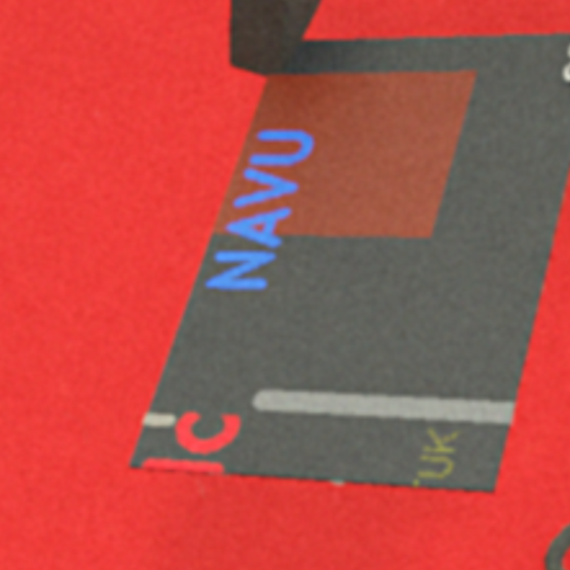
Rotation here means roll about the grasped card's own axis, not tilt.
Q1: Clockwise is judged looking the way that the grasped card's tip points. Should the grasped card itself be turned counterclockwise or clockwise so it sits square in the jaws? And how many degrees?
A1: counterclockwise, 19°
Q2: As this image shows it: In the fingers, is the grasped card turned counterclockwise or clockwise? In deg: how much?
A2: counterclockwise, 19°
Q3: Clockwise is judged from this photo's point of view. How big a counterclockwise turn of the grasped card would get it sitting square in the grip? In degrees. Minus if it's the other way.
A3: -19
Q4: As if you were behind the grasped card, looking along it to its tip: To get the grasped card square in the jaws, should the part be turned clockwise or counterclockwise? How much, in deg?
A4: counterclockwise, 19°
